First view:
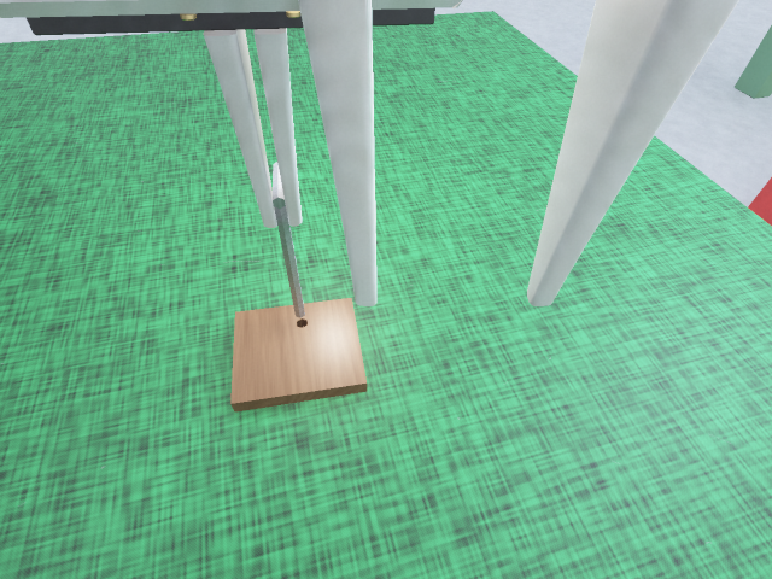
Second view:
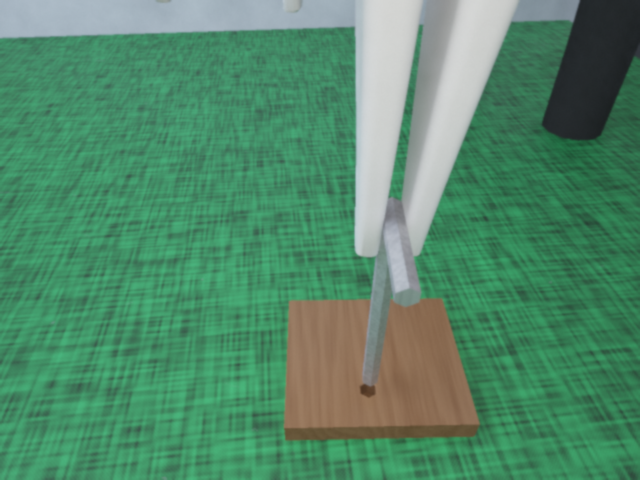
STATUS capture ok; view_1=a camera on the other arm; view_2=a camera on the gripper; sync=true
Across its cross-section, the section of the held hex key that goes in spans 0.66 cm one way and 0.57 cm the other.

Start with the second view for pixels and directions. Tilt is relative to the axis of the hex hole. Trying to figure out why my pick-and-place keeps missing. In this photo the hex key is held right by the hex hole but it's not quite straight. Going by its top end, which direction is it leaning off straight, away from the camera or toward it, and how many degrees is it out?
Toward the camera, 2°

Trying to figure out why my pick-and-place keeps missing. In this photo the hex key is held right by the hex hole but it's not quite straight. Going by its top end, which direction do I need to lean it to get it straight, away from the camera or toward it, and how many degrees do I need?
Away from the camera, 2°

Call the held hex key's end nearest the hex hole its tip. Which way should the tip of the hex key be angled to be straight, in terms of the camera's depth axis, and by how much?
Toward the camera, 2°
